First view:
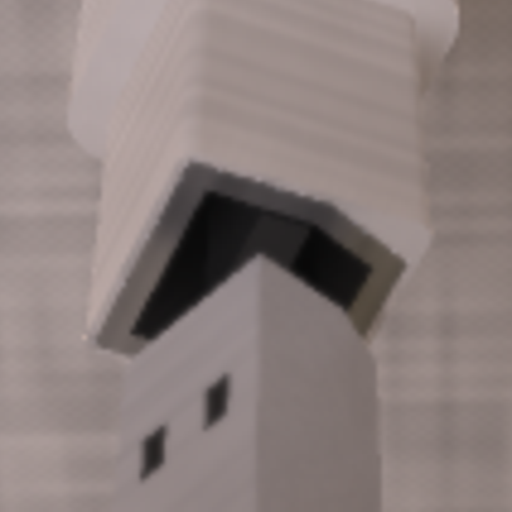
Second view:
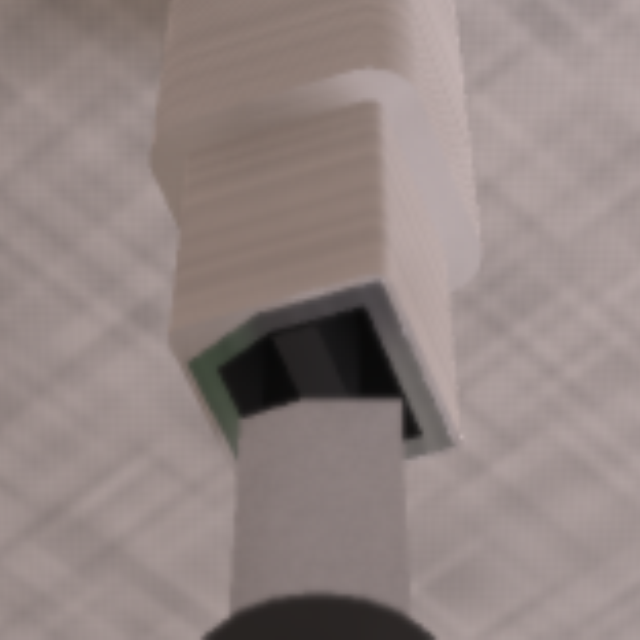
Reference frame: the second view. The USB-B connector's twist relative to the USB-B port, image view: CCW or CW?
CW
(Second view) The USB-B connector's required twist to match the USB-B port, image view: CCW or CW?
CCW
